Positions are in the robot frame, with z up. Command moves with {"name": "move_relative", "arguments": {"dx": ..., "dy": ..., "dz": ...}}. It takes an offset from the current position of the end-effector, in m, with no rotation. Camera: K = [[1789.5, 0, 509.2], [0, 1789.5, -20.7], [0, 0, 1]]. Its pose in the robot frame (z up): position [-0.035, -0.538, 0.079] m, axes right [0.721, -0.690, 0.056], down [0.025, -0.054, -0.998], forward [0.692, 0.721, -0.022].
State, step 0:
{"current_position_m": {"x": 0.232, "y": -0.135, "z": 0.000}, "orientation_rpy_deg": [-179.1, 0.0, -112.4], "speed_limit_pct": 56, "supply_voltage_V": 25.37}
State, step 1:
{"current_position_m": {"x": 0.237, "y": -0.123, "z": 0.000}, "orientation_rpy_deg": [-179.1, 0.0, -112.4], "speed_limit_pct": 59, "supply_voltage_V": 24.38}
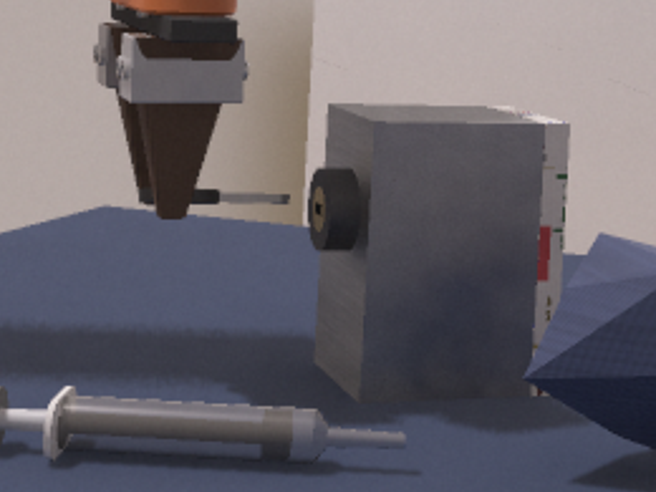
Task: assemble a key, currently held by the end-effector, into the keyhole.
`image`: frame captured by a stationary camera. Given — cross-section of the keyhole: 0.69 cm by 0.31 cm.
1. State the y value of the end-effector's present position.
-0.123

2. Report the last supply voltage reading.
24.38 V
